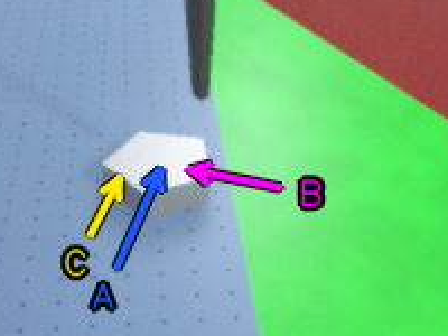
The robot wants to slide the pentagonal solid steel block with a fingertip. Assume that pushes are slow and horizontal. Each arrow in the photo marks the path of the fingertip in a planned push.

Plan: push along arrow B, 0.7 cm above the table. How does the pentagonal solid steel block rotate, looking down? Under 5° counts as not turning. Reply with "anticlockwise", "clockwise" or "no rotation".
anticlockwise
